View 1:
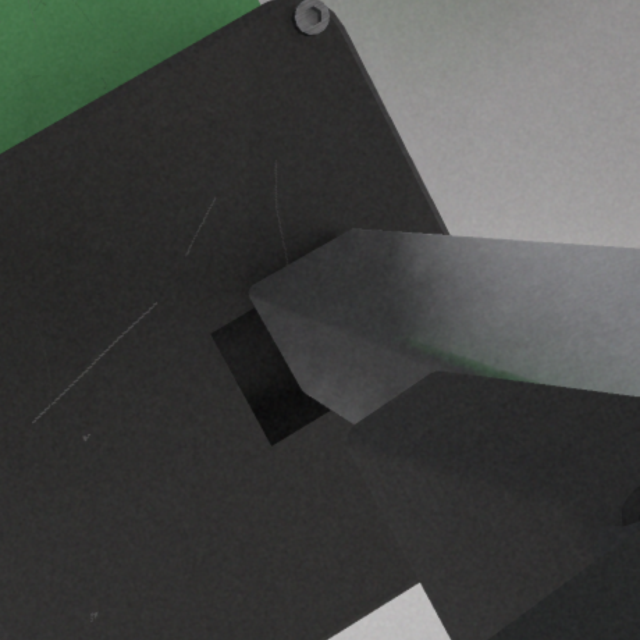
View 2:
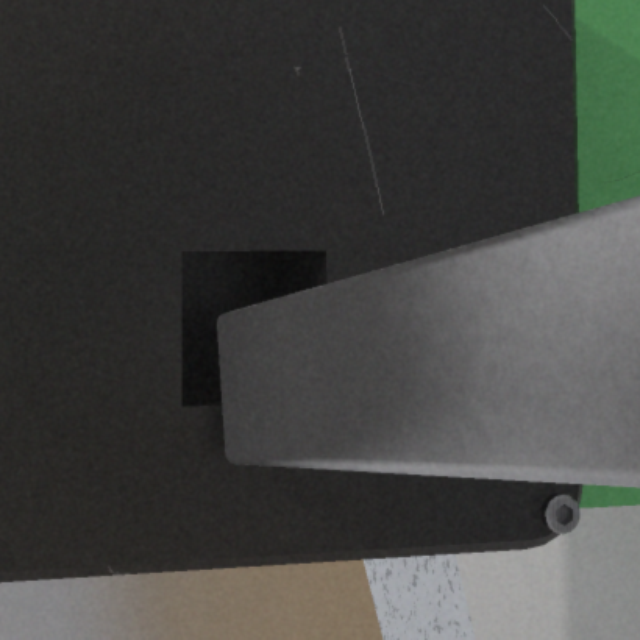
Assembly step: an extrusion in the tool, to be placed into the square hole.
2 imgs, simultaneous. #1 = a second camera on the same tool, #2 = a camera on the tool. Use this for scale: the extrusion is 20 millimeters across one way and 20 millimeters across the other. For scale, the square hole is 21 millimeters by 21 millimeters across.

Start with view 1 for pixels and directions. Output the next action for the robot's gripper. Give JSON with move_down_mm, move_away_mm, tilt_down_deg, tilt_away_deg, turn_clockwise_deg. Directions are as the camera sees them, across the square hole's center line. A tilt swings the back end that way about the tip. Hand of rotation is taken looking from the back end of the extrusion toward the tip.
{"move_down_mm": 8.0, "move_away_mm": -3.2, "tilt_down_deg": -4, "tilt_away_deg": 8, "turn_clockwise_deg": 1}
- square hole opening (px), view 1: [296, 357]
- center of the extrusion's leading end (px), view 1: [332, 312]
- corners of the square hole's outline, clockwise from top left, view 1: [210, 333], [321, 267], [380, 380], [271, 446]
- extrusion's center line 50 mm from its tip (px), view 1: [460, 355]
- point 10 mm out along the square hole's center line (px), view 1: [323, 363]
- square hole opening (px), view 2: [255, 327]
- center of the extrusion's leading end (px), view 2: [290, 384]
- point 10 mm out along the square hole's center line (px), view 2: [281, 333]
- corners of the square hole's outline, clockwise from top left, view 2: [181, 250], [326, 250], [327, 402], [181, 406]
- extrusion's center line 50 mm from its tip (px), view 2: [491, 363]
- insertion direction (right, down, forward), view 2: [-0.23, 0.05, 0.97]
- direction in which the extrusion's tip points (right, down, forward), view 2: [-0.26, 0.20, 0.94]
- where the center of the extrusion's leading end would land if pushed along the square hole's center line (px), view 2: [283, 382]
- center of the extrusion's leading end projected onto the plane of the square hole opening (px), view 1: [325, 311]
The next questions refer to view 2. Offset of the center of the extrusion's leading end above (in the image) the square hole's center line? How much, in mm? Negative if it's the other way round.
-6.3
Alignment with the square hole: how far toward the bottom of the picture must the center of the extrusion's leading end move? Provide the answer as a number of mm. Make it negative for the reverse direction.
-6.3
